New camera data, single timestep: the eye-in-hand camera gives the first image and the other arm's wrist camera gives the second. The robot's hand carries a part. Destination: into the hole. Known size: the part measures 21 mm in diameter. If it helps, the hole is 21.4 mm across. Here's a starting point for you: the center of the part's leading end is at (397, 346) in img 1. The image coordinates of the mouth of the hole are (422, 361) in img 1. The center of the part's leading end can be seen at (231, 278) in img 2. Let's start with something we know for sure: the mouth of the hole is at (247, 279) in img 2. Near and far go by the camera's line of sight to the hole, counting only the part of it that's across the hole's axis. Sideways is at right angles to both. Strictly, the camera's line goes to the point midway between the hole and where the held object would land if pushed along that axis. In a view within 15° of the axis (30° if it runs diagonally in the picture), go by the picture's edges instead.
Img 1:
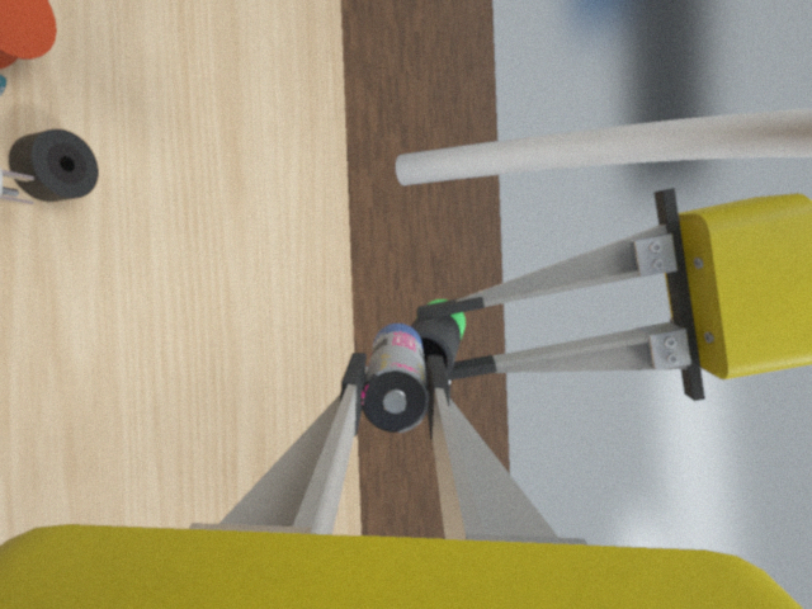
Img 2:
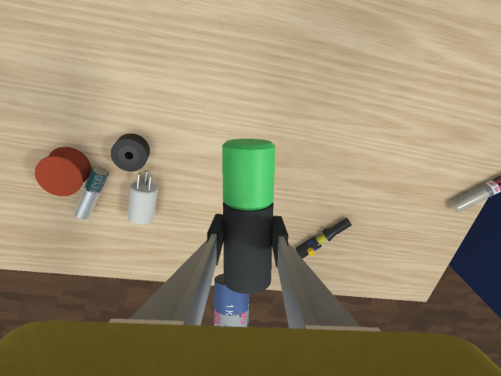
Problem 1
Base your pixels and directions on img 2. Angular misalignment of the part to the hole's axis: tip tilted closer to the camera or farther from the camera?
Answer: Farther
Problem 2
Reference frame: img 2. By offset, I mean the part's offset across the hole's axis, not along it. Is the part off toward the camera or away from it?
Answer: away
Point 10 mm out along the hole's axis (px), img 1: (419, 367)
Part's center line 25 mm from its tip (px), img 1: (396, 361)
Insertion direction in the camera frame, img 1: [0.18, -0.18, 0.97]
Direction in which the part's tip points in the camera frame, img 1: [0.00, -0.14, 0.99]
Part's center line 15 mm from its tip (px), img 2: (231, 302)
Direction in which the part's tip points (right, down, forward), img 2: [0.01, -1.00, -0.08]
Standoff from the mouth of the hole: 5 mm
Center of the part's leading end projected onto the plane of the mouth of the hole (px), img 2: (231, 271)
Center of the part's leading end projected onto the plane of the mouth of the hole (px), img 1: (399, 343)
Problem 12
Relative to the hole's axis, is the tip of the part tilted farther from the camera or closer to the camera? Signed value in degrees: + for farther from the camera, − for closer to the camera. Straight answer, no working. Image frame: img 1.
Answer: 7
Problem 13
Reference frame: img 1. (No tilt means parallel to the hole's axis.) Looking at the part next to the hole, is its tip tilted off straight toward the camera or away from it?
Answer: Its tip is tilted off away from the camera.
